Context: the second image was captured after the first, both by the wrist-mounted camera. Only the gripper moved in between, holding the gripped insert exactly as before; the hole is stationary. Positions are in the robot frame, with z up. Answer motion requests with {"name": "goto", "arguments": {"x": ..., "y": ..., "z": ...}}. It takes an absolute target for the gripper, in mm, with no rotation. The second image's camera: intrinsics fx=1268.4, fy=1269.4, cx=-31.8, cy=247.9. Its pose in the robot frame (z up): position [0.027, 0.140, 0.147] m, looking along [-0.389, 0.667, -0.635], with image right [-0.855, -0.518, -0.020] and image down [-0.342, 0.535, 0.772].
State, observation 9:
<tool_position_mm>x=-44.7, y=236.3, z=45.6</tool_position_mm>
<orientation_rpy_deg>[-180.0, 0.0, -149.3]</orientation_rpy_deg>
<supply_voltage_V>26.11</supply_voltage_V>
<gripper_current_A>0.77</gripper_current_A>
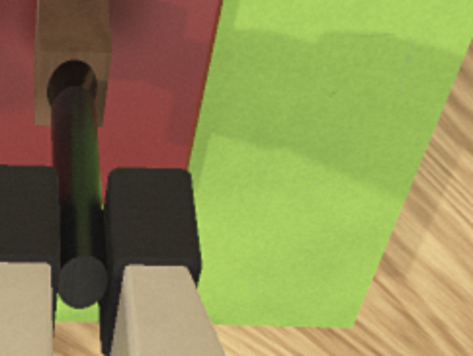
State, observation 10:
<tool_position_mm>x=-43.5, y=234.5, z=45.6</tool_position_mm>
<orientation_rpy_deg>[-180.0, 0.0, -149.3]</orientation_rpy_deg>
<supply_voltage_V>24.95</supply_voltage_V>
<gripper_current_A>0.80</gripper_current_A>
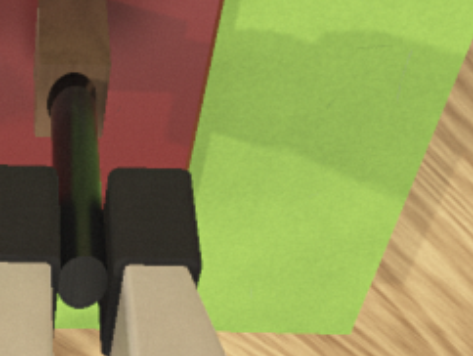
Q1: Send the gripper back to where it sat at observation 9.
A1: {"name": "goto", "arguments": {"x": -44.7, "y": 236.3, "z": 45.6}}
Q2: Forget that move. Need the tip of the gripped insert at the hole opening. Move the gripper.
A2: {"name": "goto", "arguments": {"x": -43.4, "y": 234.6, "z": 43.4}}
